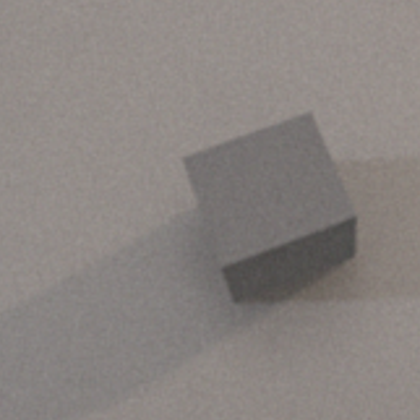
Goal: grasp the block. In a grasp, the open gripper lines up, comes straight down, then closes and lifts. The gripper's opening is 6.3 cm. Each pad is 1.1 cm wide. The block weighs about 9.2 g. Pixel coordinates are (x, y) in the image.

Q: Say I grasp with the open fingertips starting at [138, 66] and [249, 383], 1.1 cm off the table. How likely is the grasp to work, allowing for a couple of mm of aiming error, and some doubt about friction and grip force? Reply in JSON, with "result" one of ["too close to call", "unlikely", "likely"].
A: {"result": "too close to call"}
